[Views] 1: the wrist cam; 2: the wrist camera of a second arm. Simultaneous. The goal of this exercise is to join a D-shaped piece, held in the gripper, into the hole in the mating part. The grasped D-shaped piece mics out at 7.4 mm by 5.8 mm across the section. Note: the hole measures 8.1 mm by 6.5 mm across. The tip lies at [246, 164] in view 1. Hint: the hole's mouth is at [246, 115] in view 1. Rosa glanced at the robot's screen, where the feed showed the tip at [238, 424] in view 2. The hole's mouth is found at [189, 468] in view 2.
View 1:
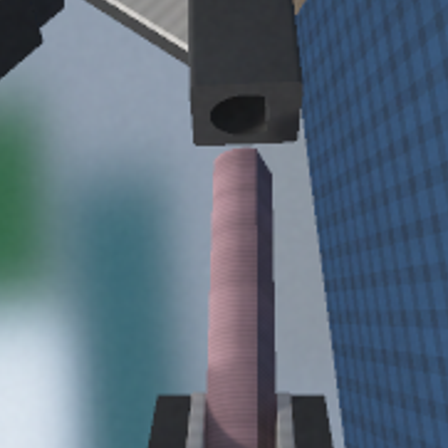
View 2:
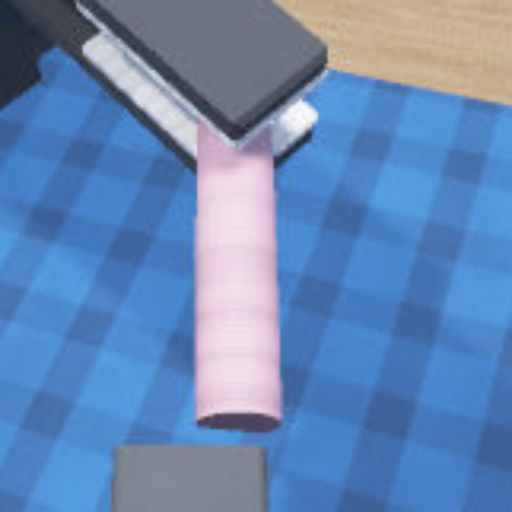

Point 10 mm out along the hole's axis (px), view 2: [189, 357]
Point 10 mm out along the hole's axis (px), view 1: [251, 196]
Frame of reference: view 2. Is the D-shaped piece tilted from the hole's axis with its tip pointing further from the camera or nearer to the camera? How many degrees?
3° further
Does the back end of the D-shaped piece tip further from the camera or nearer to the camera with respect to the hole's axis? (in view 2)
Nearer
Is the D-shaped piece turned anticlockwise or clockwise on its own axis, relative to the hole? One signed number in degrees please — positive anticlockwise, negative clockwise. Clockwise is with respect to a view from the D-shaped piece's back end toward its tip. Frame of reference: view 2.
+18
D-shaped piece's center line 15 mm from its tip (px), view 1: [246, 293]
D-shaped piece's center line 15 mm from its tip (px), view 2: [236, 263]
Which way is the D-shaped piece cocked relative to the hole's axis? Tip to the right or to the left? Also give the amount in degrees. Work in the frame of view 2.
0°
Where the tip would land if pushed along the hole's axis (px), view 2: [239, 468]
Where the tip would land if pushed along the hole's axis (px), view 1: [244, 135]
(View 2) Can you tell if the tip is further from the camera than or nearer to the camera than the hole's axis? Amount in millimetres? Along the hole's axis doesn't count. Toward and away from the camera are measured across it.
0.0 mm
